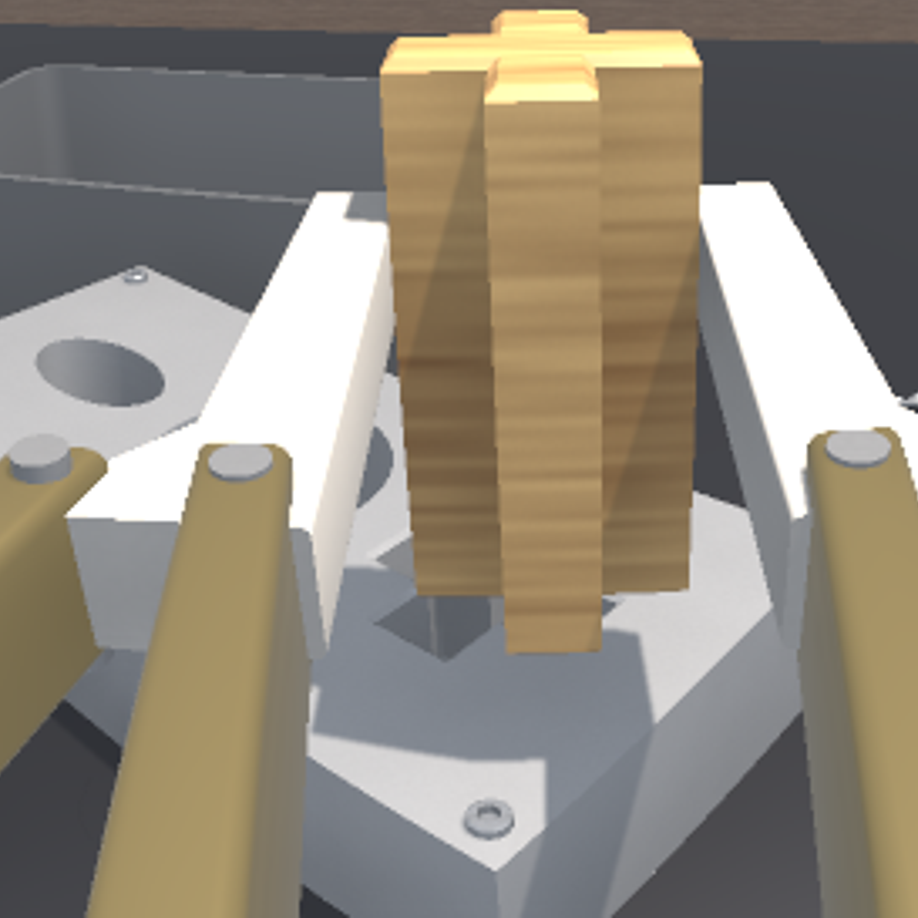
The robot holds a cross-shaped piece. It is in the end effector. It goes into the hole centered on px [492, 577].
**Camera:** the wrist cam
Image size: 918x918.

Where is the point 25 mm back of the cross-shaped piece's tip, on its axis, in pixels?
(548, 405)
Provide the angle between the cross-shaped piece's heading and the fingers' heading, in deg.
90
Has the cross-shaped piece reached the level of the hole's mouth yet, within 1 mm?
No
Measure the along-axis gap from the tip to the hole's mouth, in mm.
17.9
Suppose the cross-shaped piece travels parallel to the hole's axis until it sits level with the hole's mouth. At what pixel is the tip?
(554, 680)
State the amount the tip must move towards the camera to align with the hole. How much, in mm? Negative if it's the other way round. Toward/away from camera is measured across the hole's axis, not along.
-23.3
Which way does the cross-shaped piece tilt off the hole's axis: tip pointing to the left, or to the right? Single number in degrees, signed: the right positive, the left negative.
0
